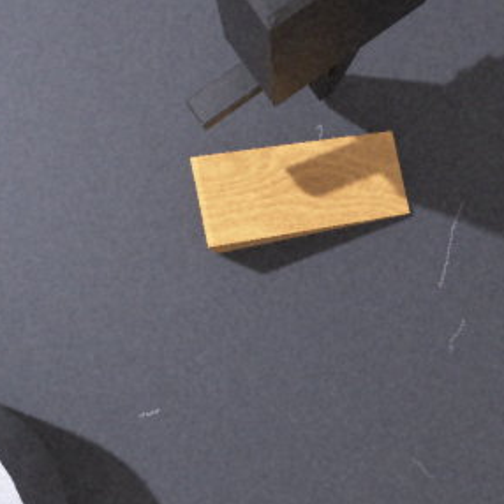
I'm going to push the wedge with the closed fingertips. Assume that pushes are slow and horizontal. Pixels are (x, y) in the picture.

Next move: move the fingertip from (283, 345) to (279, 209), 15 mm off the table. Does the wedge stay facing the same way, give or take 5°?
Yes.
